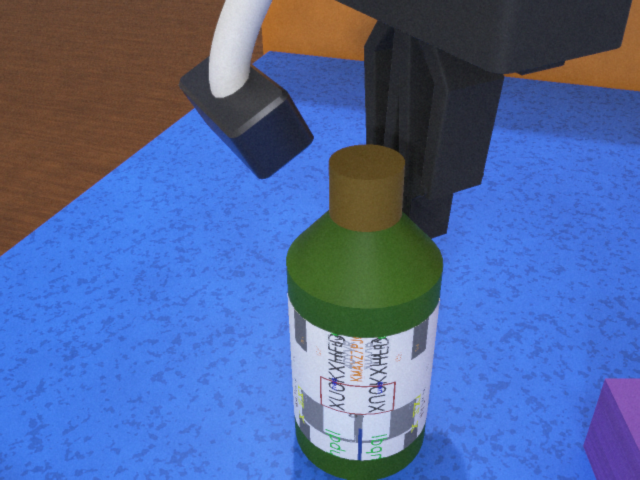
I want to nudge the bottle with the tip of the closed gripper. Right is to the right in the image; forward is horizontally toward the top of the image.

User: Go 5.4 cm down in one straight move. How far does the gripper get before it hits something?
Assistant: About 1.8 cm
